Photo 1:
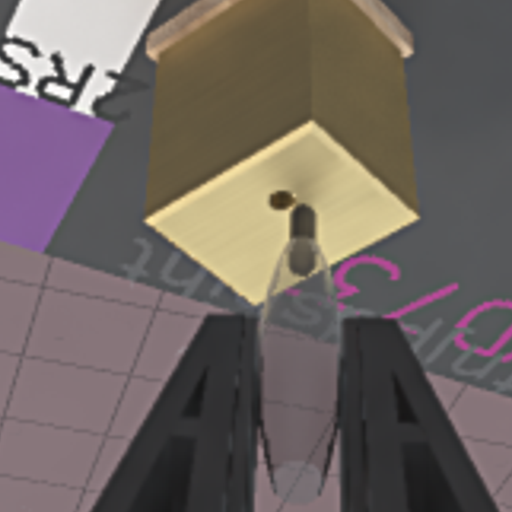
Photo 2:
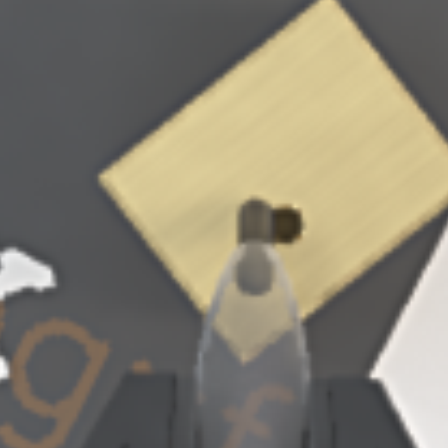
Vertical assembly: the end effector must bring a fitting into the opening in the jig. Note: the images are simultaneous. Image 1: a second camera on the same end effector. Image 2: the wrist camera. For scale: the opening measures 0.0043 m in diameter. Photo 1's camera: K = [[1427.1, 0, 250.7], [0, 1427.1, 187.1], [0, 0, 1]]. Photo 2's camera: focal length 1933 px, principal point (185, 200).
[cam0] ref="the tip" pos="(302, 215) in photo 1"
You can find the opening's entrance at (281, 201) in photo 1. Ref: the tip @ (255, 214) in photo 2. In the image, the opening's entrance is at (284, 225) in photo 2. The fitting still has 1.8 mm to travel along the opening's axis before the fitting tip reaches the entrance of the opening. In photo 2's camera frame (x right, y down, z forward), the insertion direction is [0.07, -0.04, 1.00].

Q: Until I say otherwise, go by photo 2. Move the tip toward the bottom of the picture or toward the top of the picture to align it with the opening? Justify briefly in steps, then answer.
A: Tip at (255, 214), opening at (284, 225)
Gap along the axis ≈ 1.8 mm
Pushed straight in, it lands at (256, 213)
Its miss has a component of 11.8 px toward the top of the picture
Scale that way ≈ 8.95 px/mm
Offset = 11.8 / 8.95 = 1.3 mm
=> down
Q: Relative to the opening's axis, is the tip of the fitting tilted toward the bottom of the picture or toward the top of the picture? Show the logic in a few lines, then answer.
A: Tip at (255, 214)
30 mm back along its center line: (253, 341)
If it were straight, that would be at (245, 227)
The difference has a component of 115.8 px toward the bottom of the picture
At about 10.39 px/mm, that's 115.8 / 10.39 = 11.1 mm
Its rear end leans asin(11.1 / 30) = 22° that way, so its tip points toward the top of the picture
=> up
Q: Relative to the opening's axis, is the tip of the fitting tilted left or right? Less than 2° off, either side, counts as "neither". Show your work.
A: Tip at (255, 214)
30 mm back along its center line: (253, 341)
If it were straight, that would be at (245, 227)
The difference has a component of 6.9 px right
At about 10.31 px/mm, that's 6.9 / 10.31 = 0.7 mm
Its rear end leans asin(0.7 / 30) = 1° that way, so its tip points left
=> neither
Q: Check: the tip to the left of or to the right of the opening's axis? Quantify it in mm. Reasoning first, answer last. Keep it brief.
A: Tip at (255, 214), opening at (284, 225)
Gap along the axis ≈ 1.8 mm
Pushed straight in, it lands at (256, 213)
Its miss has a component of 28.2 px left
Scale that way ≈ 8.88 px/mm
Offset = 28.2 / 8.88 = 3.2 mm
=> left, 3.2 mm
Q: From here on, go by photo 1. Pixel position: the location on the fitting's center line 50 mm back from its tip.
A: (299, 390)
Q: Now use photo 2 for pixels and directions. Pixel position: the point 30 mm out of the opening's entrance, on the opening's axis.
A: (279, 240)
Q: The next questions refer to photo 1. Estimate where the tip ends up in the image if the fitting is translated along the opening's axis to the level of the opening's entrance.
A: (302, 207)
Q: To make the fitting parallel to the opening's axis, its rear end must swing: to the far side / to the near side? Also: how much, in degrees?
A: far side, 22°
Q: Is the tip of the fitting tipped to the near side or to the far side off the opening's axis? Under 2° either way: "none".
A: far side
